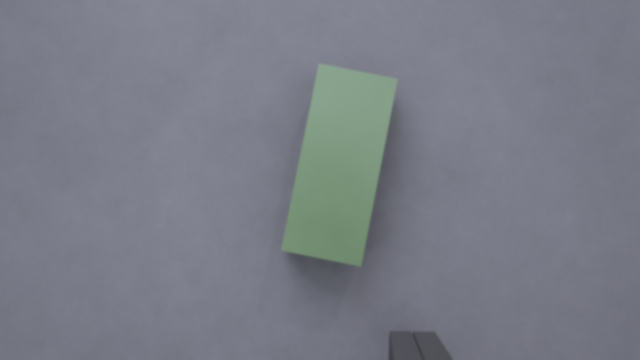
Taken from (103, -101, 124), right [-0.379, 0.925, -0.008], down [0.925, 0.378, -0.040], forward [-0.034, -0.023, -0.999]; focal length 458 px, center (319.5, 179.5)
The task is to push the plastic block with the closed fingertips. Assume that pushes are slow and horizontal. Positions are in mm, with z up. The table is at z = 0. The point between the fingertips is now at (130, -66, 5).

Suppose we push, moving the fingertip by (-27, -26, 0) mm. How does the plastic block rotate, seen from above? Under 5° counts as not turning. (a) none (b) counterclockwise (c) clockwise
c

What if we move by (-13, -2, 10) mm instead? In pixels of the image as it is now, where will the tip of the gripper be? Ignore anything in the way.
(431, 307)
